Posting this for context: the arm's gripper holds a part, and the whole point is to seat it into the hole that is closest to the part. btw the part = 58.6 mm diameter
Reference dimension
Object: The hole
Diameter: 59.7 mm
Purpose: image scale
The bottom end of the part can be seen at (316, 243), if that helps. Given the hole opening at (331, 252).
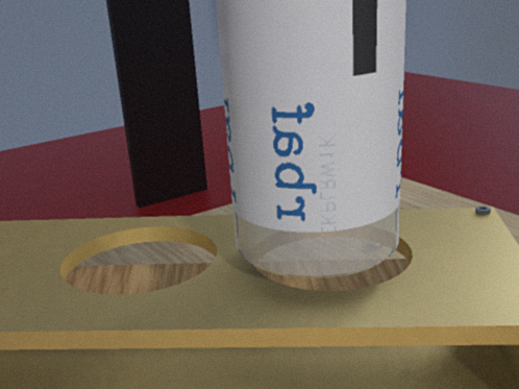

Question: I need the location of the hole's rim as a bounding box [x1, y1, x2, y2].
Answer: [252, 222, 412, 290]
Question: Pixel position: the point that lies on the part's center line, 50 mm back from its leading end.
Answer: (312, 107)
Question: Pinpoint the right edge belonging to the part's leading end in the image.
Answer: (392, 242)
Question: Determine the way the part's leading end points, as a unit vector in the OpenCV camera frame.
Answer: [0.06, 0.91, 0.42]
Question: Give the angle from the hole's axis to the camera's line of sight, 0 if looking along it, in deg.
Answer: 65°
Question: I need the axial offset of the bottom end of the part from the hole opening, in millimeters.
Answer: 6.2 mm
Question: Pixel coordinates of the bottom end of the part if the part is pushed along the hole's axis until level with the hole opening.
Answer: (316, 259)
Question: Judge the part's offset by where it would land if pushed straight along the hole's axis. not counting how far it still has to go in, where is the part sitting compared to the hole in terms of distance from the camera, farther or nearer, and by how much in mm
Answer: nearer, 5.2 mm
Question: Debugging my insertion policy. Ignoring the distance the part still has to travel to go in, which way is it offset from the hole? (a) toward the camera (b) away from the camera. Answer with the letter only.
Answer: a
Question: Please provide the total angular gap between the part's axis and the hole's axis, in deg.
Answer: 0°
